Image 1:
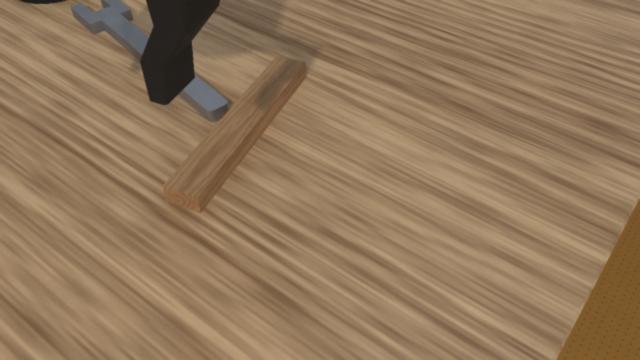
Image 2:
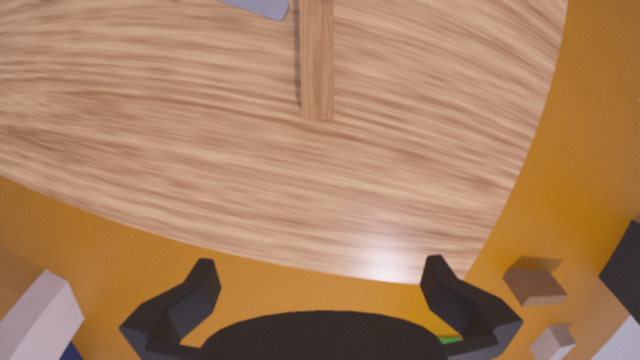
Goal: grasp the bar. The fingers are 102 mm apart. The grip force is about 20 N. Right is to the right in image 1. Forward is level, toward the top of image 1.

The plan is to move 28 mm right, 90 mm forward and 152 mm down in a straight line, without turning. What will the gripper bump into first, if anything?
The table
